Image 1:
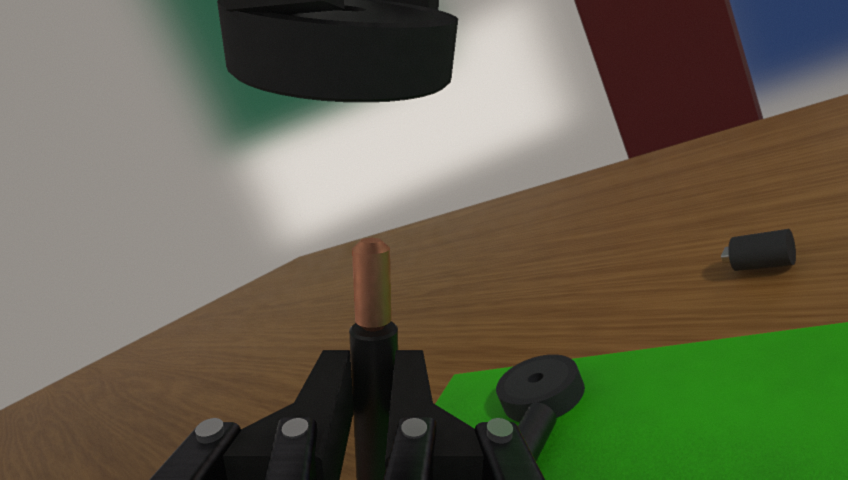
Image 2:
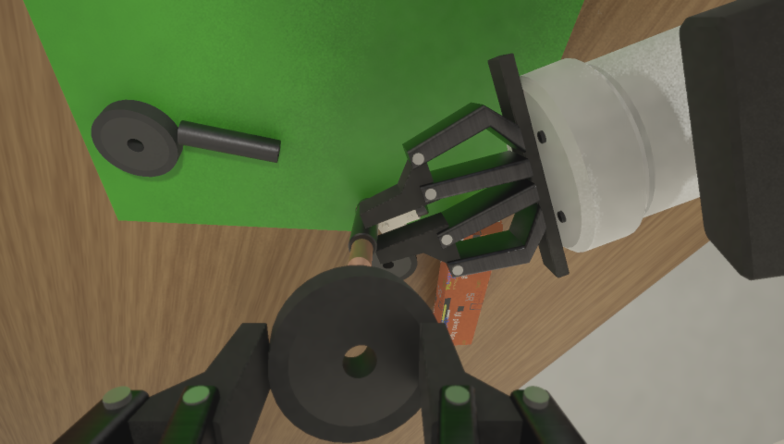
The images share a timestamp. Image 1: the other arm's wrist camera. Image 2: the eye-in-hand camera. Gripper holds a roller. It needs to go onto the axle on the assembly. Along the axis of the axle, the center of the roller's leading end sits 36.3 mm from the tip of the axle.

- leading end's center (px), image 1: [343, 72]
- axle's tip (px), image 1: [370, 240]
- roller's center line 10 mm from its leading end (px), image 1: [343, 19]
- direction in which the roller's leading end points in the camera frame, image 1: [-0.08, 0.84, 0.54]
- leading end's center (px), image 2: [352, 342]
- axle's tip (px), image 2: [358, 270]
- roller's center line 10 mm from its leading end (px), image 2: [358, 358]
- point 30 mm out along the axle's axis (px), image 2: [351, 315]
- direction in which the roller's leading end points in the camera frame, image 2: [-0.24, -0.16, 0.96]
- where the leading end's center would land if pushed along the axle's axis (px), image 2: [360, 282]
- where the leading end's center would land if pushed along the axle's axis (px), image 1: [350, 239]
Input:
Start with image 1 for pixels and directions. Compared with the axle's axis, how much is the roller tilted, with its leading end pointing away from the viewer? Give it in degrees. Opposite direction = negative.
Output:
17
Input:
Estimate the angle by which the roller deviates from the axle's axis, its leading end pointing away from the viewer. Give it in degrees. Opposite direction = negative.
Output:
17
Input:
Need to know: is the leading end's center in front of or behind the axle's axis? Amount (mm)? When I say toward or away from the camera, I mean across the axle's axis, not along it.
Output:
1.8 mm behind
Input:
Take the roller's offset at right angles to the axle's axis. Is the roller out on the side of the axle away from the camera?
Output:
Yes
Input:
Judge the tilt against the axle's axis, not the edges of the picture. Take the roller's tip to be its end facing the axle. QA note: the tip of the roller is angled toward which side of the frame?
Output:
Left
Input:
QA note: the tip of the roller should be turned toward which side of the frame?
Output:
Right
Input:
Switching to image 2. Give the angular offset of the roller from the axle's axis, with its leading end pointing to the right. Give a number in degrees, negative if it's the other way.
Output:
-12
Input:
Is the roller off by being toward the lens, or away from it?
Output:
Away from the lens, 4.7 mm.
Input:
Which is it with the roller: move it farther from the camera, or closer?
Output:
Move it closer to the camera, 4.7 mm.
